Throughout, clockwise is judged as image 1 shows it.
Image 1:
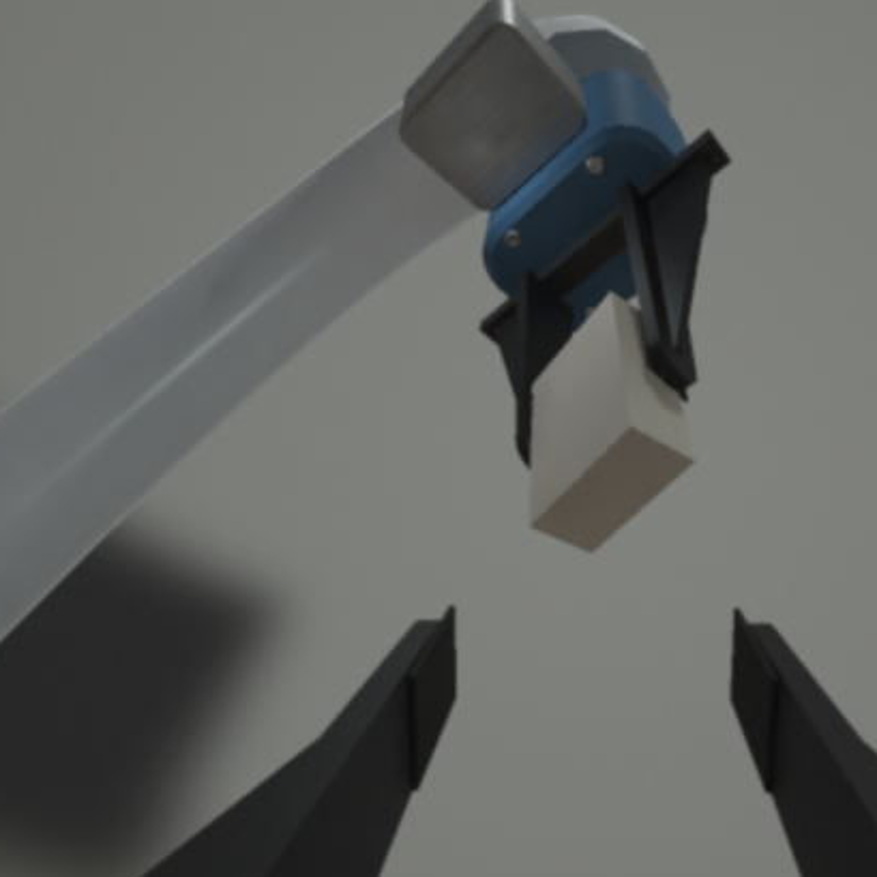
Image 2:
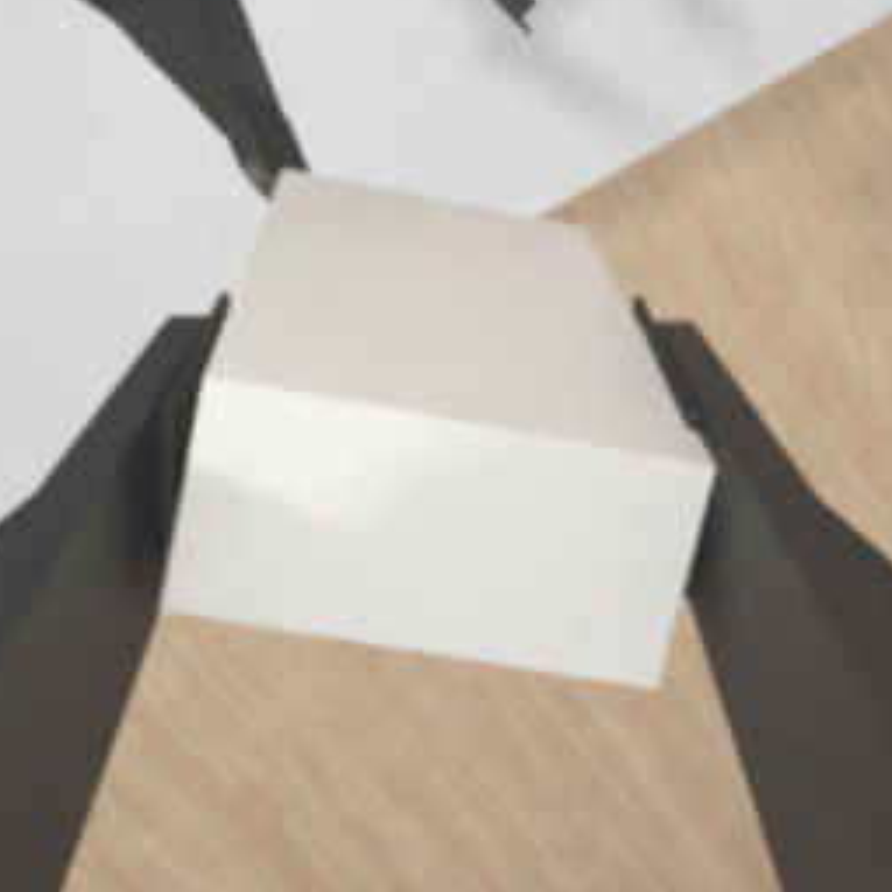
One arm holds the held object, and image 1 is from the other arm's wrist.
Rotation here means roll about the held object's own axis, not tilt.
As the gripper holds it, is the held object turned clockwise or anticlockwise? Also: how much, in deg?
anticlockwise, 11°
